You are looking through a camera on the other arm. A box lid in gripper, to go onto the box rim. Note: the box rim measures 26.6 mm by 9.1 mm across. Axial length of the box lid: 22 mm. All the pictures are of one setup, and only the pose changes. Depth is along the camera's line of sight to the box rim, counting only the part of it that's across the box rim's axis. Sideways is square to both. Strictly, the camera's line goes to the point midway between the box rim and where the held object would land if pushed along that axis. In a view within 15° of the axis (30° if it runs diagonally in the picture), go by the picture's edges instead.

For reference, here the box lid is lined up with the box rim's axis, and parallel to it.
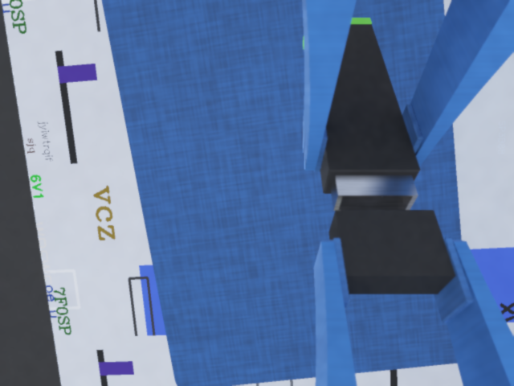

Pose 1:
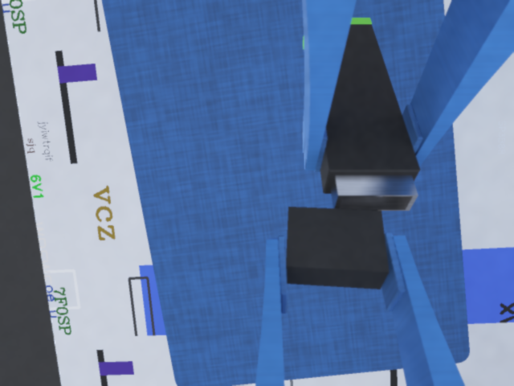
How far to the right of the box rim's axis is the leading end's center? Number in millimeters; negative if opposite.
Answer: -15.1

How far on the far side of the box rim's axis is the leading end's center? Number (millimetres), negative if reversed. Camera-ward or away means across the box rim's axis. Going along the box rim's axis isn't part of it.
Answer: 2.9

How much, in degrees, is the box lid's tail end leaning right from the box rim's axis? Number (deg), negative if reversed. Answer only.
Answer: -5

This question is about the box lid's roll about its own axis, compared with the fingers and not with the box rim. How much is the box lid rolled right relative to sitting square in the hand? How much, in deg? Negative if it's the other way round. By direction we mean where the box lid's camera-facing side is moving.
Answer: 0

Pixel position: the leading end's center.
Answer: [332, 218]

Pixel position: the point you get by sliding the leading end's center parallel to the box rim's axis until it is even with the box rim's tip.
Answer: [331, 214]

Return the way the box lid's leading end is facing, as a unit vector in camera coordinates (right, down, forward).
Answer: [0.09, -0.80, 0.59]

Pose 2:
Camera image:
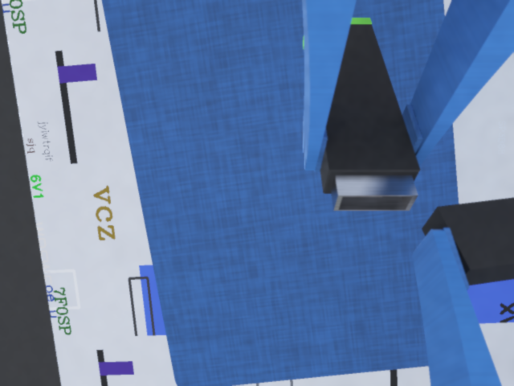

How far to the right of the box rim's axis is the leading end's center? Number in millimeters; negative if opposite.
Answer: 28.4

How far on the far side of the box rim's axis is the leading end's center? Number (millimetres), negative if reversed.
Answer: 17.1

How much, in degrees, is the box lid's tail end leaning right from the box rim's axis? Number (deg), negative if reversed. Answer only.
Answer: 8

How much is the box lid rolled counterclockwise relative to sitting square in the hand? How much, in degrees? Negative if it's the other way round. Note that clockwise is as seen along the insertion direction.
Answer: 0

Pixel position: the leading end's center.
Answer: [471, 212]

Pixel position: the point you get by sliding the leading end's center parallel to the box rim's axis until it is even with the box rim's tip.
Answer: [469, 206]

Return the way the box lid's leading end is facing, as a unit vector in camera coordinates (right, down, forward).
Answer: [-0.15, -0.79, 0.59]

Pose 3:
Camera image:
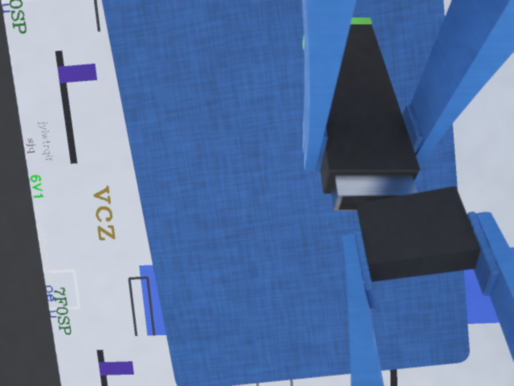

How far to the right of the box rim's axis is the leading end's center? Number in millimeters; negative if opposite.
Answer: 9.2

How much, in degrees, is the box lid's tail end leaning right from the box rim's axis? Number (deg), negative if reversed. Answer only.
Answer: 0

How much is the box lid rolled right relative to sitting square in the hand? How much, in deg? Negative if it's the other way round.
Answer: 0

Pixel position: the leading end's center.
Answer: [404, 205]

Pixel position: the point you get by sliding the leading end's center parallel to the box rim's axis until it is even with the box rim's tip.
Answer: [403, 202]

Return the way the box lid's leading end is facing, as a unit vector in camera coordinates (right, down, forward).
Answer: [0.00, -0.80, 0.60]
